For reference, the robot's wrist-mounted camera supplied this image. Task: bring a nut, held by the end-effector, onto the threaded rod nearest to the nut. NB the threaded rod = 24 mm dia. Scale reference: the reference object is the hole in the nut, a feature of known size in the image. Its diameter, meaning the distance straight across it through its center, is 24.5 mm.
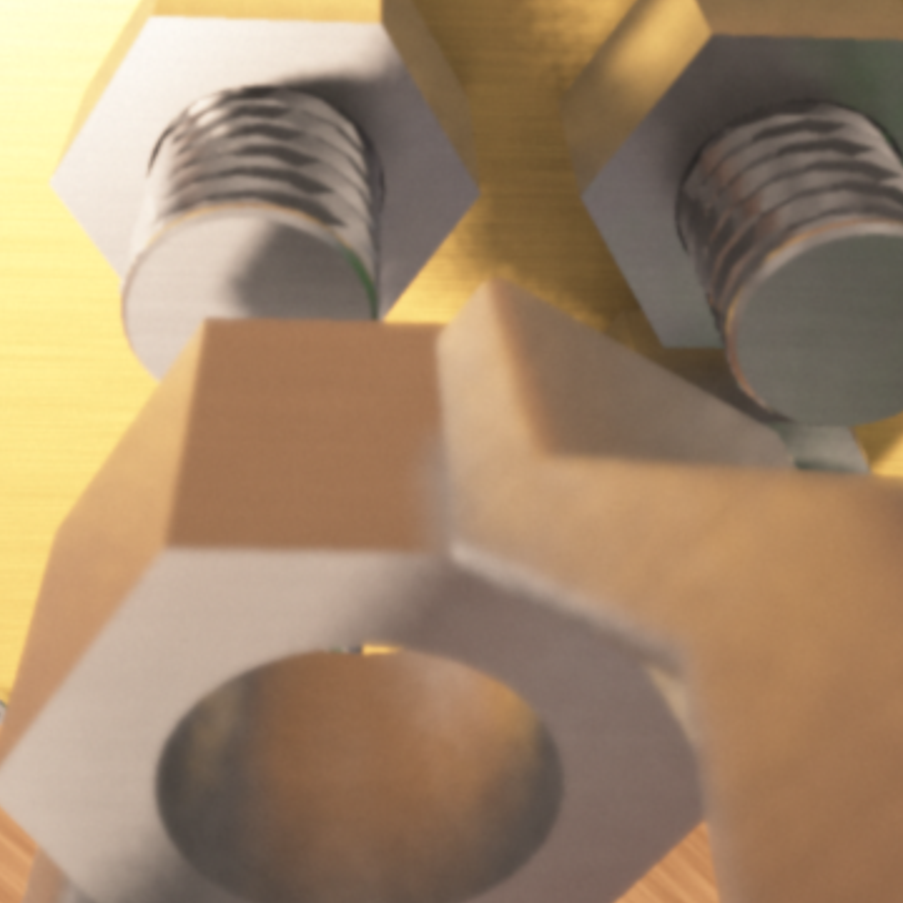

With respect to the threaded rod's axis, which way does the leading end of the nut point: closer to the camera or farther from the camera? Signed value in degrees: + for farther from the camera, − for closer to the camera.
1
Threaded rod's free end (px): (249, 320)
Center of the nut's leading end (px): (362, 533)
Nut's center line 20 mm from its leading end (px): (359, 787)
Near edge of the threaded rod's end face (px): (253, 218)
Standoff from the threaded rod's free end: 24.9 mm
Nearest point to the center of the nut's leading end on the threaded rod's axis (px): (221, 535)
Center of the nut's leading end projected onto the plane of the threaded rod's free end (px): (364, 318)
